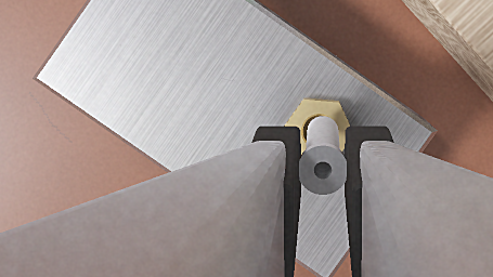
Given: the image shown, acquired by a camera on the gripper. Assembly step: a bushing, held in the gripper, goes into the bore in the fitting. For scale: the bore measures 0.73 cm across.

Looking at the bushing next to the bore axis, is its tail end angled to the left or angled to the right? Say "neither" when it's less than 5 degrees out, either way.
neither

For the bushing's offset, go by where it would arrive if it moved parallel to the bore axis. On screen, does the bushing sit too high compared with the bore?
Yes

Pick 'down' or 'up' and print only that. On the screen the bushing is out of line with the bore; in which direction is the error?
up

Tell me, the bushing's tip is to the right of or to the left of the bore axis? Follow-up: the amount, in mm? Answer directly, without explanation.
1 mm right

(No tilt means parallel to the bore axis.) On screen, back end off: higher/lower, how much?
Lower, 6°

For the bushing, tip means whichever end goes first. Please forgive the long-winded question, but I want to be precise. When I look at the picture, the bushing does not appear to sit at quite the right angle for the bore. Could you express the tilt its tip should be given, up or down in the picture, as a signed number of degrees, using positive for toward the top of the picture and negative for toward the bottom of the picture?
-6°
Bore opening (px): (318, 131)
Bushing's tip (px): (322, 131)
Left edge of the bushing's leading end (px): (307, 131)
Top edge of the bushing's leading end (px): (322, 116)
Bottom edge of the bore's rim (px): (318, 147)
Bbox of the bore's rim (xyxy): [302, 115, 334, 147]
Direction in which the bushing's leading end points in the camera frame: [0.00, -0.14, 0.99]
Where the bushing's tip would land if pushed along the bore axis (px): (322, 126)
